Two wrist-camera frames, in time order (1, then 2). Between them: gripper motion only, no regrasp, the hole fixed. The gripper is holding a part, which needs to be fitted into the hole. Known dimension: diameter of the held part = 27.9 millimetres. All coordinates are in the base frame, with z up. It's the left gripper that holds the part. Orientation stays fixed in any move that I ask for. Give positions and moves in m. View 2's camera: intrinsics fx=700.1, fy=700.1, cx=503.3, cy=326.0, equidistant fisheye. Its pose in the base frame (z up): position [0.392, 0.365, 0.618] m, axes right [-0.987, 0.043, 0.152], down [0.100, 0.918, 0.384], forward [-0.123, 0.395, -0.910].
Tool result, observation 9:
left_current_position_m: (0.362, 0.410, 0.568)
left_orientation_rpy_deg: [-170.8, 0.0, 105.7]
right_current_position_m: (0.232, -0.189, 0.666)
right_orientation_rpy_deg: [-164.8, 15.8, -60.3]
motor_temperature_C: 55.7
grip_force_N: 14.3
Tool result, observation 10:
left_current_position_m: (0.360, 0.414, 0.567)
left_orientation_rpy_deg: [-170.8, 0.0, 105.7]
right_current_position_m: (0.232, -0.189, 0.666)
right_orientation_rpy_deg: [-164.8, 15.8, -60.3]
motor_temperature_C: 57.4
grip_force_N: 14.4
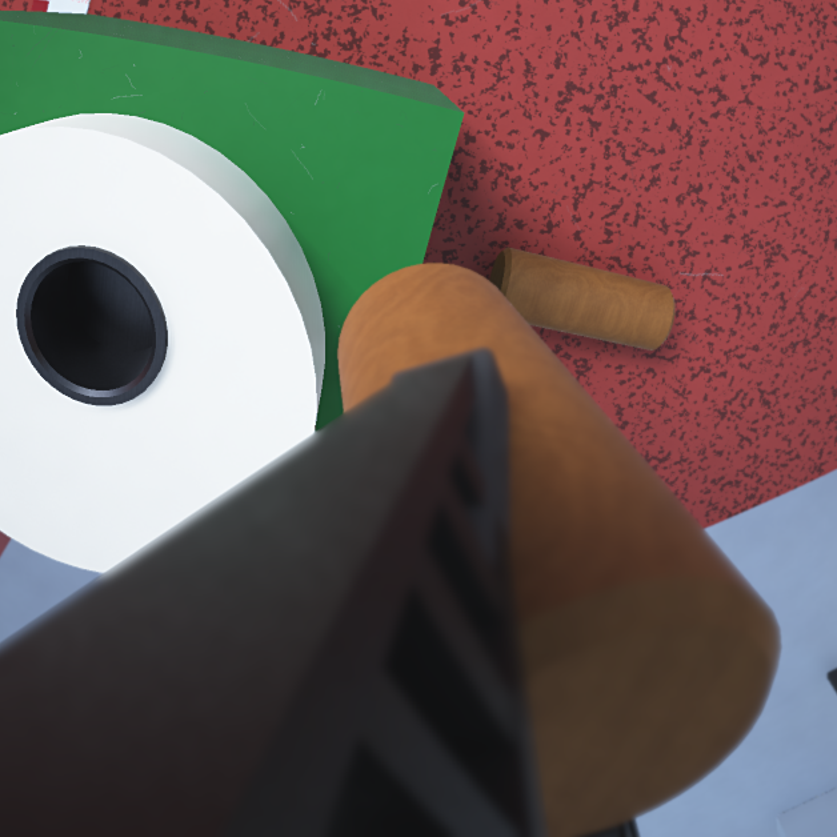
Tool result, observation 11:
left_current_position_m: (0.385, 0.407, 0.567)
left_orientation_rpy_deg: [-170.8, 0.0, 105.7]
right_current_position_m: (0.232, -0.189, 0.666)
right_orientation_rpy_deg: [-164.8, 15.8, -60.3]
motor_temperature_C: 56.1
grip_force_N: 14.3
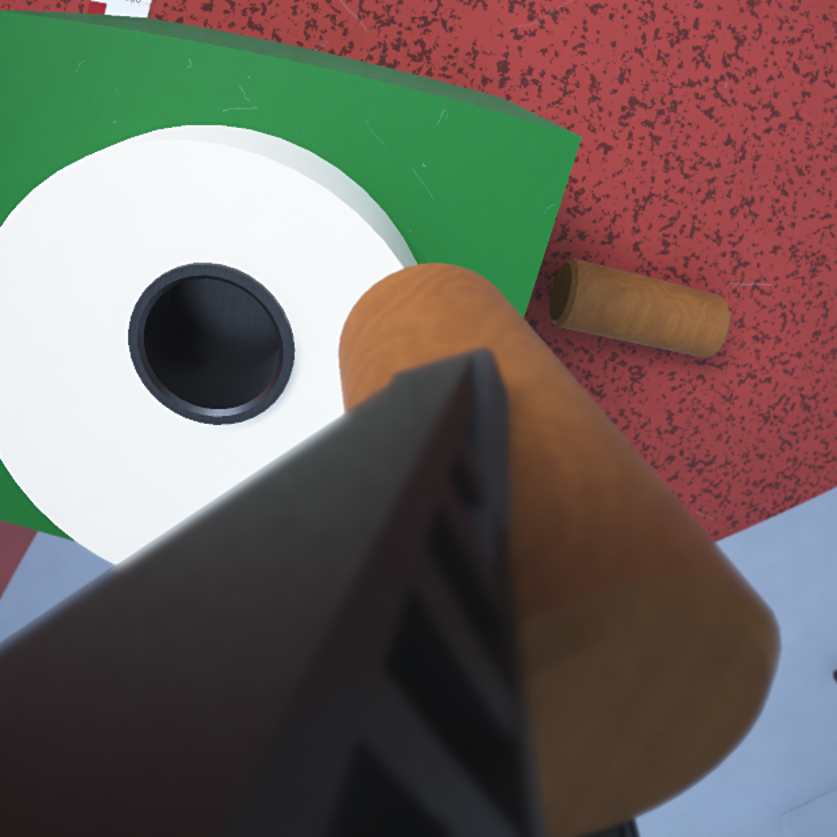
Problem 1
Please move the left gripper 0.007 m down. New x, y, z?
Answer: (0.385, 0.407, 0.560)

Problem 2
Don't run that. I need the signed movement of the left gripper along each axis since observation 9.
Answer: (0.023, -0.003, -0.001)
